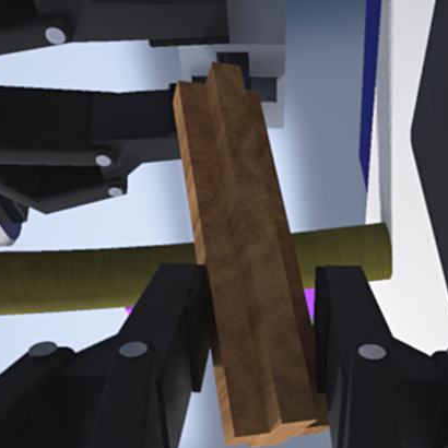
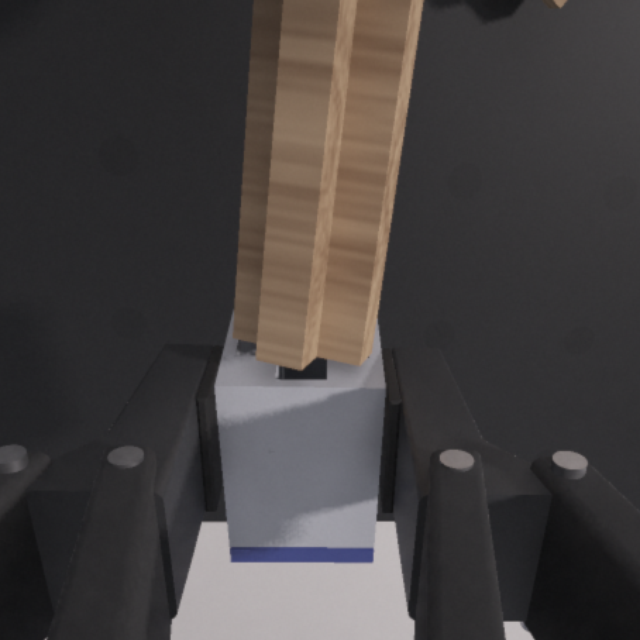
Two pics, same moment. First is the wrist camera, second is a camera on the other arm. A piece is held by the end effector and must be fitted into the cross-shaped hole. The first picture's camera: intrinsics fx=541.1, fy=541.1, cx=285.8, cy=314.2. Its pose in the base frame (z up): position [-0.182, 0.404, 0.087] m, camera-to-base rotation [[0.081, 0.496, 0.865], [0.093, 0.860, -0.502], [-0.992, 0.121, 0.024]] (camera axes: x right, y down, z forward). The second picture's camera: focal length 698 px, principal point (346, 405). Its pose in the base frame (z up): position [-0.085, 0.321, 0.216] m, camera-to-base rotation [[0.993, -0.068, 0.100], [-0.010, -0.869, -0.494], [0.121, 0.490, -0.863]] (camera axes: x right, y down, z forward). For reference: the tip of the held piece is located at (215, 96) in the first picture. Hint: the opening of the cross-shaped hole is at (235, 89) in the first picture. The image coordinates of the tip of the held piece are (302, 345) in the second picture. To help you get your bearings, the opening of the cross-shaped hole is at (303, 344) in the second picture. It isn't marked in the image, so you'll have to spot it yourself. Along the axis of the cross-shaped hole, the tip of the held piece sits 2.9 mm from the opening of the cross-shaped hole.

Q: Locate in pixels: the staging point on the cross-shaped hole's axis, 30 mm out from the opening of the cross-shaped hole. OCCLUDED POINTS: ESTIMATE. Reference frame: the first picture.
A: (230, 166)

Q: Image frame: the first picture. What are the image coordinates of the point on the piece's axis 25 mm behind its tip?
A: (229, 166)

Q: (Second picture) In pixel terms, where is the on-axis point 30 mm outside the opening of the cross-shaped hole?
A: (302, 183)

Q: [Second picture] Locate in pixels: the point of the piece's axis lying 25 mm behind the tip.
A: (317, 201)

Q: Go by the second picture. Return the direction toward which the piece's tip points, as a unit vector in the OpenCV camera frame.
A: [-0.12, 0.91, 0.39]

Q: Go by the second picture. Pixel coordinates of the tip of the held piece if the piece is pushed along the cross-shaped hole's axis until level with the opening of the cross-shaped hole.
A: (302, 359)

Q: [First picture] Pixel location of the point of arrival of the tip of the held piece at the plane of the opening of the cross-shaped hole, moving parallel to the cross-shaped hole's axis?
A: (216, 89)

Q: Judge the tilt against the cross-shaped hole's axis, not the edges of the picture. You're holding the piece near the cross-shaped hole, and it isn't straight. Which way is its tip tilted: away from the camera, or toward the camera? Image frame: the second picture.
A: toward

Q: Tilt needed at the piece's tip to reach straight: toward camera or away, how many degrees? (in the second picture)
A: Away, 11°

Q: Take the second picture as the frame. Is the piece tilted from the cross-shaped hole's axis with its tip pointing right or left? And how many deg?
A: Left, 6 degrees

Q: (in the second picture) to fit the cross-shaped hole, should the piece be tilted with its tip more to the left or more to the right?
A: right

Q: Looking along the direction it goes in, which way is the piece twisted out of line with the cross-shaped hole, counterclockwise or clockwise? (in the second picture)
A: It's twisted 19° clockwise out of line.

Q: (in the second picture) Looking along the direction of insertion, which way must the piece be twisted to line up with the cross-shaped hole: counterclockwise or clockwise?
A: counterclockwise

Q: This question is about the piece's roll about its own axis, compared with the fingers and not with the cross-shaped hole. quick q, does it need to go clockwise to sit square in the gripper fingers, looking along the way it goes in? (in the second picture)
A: no

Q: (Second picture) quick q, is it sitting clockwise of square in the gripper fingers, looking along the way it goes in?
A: yes

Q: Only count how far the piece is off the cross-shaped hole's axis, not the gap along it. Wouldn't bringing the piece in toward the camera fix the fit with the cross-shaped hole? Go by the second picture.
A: No

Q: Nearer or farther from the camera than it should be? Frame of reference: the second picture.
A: nearer

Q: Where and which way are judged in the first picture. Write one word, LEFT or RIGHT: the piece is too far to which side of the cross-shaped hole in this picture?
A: LEFT

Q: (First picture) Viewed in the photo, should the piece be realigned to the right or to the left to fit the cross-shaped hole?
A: Right

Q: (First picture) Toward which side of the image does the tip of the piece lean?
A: Left

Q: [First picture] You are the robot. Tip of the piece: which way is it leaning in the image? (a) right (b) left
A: b
